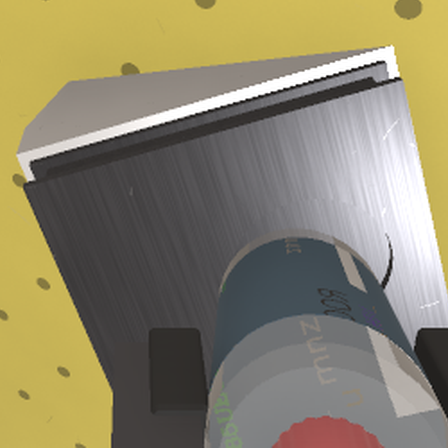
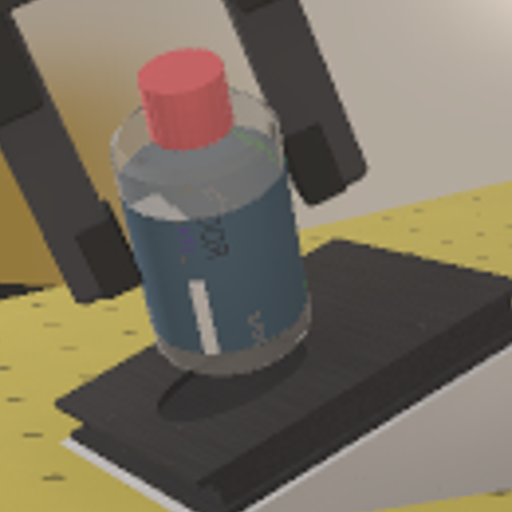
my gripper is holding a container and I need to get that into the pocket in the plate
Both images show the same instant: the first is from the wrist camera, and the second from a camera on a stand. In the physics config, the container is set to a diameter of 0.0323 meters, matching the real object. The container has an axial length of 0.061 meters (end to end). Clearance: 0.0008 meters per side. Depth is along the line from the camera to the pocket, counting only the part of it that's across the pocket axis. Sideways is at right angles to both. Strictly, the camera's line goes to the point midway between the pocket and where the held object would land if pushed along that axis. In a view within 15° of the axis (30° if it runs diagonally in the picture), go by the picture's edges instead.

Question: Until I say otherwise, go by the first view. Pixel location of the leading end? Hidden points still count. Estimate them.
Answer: [299, 305]
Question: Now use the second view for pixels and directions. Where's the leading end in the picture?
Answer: [234, 331]
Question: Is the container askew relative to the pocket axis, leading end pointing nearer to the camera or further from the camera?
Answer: further
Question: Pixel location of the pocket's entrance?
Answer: [232, 377]
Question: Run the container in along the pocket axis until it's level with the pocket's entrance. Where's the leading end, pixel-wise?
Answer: [249, 365]
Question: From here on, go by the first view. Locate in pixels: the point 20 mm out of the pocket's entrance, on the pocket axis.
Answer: [341, 345]
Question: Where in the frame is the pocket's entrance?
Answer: [312, 267]
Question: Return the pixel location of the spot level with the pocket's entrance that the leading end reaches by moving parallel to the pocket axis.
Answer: [290, 277]
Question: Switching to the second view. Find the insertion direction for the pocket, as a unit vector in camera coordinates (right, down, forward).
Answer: [0.39, 0.84, 0.39]
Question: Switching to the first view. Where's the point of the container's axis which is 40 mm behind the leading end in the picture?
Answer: [323, 435]
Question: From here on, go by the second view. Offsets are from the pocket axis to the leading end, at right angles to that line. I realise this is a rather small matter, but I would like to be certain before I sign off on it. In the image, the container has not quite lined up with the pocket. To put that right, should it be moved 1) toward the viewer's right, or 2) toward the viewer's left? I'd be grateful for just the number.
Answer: 2
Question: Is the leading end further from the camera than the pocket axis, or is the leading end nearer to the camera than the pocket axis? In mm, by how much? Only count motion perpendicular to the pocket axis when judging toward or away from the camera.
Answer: further, 3 mm
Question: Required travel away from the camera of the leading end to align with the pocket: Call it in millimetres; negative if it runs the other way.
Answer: -3
